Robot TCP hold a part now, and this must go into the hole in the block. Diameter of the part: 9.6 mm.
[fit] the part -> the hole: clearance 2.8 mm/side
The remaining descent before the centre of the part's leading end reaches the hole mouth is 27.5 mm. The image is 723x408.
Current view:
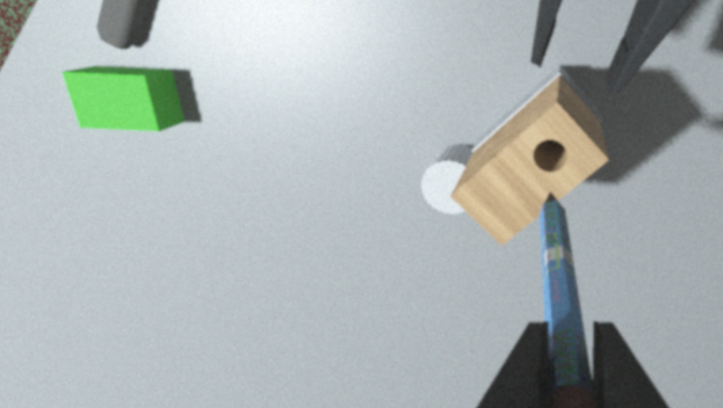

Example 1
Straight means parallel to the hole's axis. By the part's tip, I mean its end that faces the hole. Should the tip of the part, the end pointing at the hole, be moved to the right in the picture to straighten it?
Yes
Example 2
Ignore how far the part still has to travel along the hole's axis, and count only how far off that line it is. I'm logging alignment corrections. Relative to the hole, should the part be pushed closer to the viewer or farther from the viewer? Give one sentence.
It should be pushed closer to the viewer.
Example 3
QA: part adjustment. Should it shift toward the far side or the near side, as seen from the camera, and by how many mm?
Near side, 6 mm
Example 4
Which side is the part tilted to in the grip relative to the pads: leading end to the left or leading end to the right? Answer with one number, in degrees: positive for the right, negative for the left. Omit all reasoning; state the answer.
-4
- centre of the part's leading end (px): [550, 193]
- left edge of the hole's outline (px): [533, 154]
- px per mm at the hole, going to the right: 2.3
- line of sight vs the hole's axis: 20°
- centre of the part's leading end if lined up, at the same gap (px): [548, 179]
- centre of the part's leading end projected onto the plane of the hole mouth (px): [552, 168]
